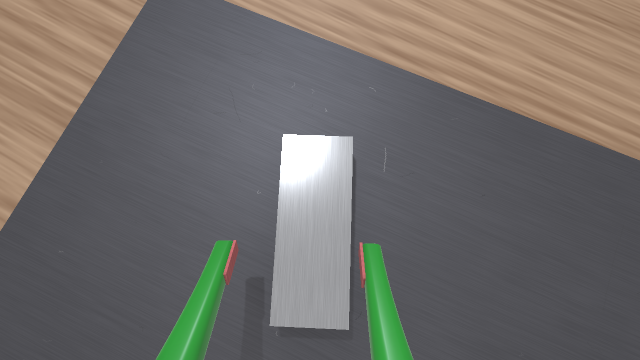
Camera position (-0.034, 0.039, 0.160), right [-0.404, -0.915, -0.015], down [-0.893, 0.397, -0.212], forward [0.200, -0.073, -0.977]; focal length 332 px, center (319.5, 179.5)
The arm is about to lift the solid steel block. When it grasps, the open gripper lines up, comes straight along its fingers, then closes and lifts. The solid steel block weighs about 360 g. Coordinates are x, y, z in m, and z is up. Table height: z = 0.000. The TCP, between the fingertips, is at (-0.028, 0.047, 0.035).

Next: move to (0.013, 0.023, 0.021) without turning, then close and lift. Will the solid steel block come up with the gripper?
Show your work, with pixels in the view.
Open fingertips: (264, 137) and (366, 139)
Their height above the table: 0.021 m
Way in: clear.
Between the pads: nothing. They close 0.001 m to the side of it.
Answer: No.
